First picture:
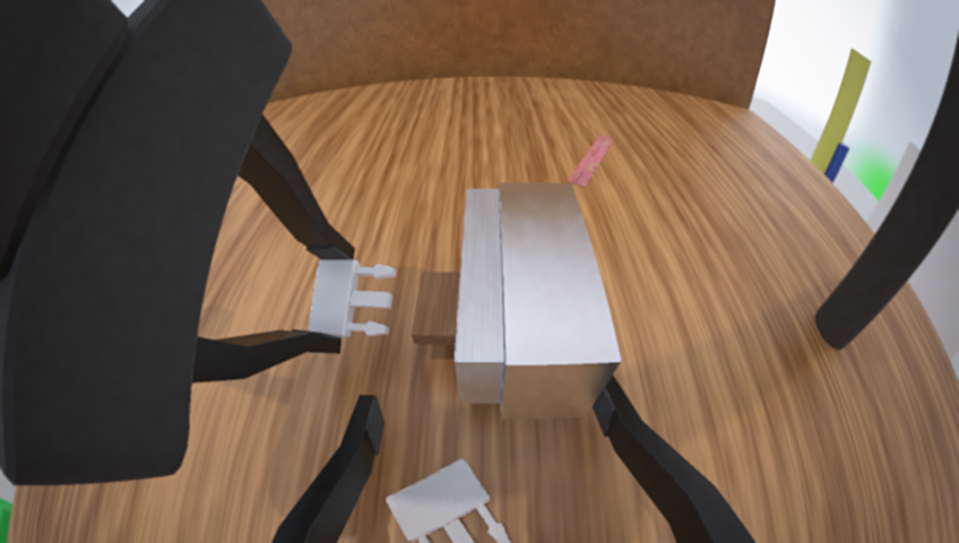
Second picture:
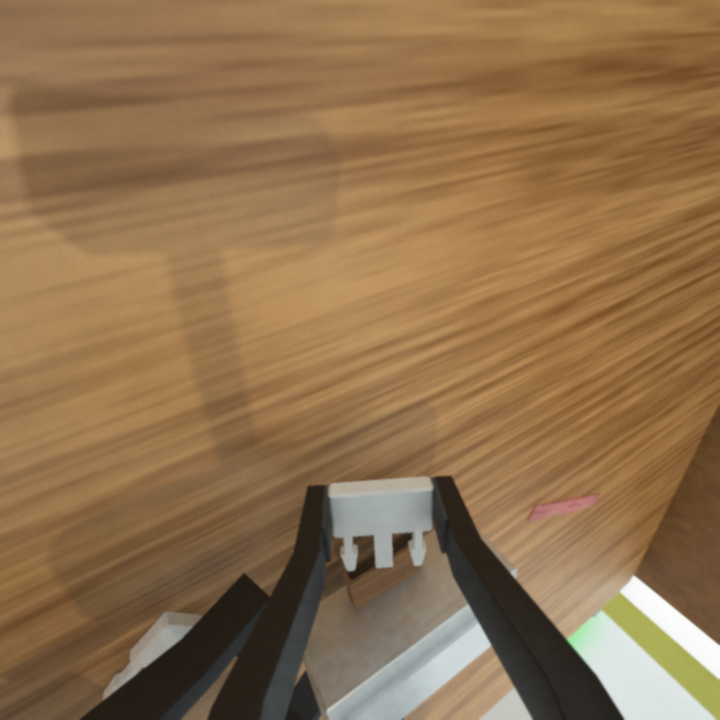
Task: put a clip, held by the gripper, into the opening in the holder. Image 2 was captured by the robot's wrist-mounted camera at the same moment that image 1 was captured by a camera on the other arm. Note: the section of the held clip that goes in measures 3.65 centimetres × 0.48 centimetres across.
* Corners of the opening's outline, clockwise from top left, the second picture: [345, 569], [411, 529], [418, 539], [350, 581]
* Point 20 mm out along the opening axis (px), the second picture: [379, 528]
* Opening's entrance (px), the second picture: [382, 554]
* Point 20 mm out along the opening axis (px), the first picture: [381, 305]
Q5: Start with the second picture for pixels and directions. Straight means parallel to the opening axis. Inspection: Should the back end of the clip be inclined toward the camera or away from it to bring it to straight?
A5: The back end should be inclined 7° toward the camera.
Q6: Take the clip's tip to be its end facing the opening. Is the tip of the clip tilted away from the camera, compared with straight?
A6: No
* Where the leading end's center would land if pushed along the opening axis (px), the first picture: [413, 301]
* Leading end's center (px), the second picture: [383, 563]
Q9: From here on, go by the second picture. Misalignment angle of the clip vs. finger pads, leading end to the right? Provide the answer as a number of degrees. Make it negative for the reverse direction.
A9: 0
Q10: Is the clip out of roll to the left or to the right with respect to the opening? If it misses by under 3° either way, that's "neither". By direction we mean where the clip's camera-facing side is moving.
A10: Left
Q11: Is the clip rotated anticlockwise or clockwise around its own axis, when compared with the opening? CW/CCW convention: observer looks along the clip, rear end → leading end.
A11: Clockwise
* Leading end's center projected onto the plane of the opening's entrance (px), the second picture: [386, 577]
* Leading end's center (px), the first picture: [390, 300]
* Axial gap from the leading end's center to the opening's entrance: 11.8 mm
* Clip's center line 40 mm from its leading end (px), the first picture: [323, 297]
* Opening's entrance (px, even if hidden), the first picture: [418, 306]
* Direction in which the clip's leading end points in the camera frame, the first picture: [0.98, 0.02, -0.18]
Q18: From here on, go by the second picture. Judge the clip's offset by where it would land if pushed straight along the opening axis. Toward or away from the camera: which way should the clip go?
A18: Away from the camera
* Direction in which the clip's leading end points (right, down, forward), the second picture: [0.06, 0.91, 0.42]
